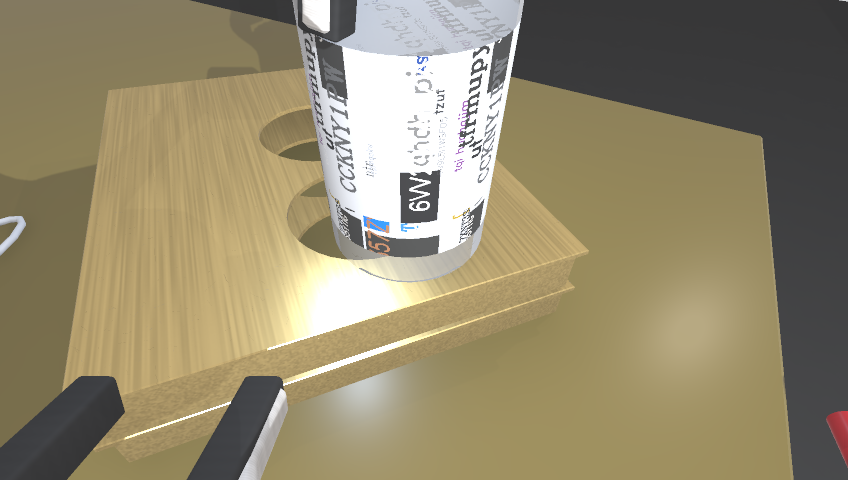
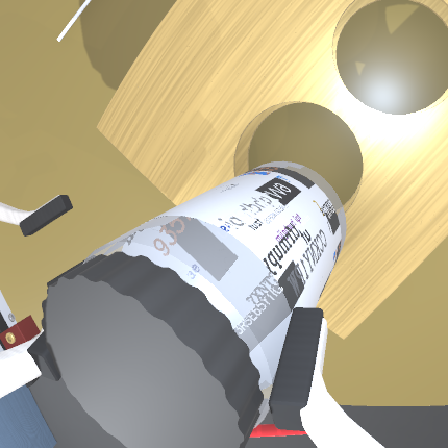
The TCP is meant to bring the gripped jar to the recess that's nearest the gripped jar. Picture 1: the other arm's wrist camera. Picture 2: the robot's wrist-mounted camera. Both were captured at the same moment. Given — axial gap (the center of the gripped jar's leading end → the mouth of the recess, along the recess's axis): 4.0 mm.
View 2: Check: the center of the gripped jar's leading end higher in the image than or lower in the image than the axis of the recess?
Lower

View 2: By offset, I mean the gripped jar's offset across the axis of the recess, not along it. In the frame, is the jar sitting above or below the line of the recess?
Below

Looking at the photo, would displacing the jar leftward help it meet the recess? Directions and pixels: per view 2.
No

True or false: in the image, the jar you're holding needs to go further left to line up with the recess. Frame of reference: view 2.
False

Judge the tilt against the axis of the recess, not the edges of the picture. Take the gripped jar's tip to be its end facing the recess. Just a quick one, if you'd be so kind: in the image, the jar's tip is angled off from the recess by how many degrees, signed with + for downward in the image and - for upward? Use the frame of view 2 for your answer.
-2°

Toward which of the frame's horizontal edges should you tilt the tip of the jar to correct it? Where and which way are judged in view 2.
Toward the bottom edge

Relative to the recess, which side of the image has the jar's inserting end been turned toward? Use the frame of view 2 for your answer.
Right

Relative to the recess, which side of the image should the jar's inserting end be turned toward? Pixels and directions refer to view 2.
Left
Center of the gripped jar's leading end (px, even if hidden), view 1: (408,226)
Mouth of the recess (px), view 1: (361,209)
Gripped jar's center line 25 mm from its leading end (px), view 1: (408,176)
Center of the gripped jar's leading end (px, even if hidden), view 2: (286,221)
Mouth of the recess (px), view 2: (296,168)
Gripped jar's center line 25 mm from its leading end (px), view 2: (266,241)
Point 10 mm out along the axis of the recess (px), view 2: (292,171)
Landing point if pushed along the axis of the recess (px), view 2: (288,219)
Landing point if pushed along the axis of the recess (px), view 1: (408,234)

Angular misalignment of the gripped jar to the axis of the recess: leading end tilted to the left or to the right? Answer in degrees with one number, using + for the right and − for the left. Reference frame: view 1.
+2

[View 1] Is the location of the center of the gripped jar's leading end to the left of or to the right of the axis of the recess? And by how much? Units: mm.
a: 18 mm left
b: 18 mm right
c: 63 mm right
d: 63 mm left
b
